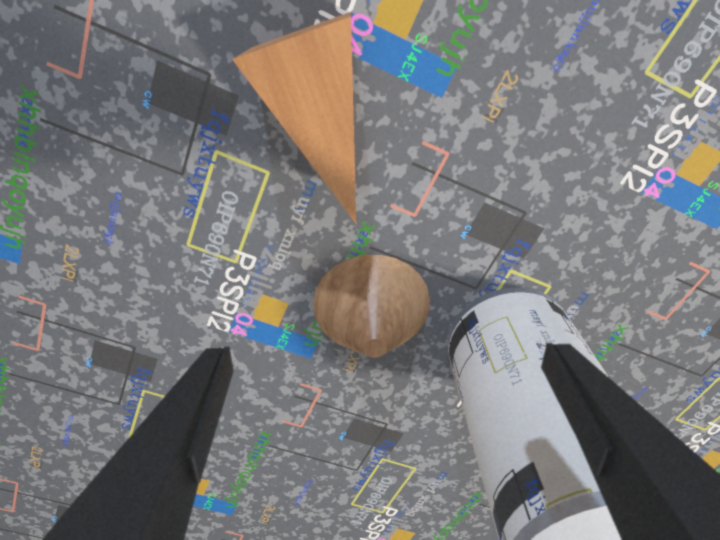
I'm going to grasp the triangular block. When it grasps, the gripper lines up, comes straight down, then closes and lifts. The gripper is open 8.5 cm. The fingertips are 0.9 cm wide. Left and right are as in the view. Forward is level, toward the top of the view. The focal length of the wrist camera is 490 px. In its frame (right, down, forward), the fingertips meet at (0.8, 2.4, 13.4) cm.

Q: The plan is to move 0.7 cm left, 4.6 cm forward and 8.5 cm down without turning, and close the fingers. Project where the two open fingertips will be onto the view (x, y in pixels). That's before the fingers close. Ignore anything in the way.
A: (245, 115) and (470, 115)

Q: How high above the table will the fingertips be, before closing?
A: 2.4 cm

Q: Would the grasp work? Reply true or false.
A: true
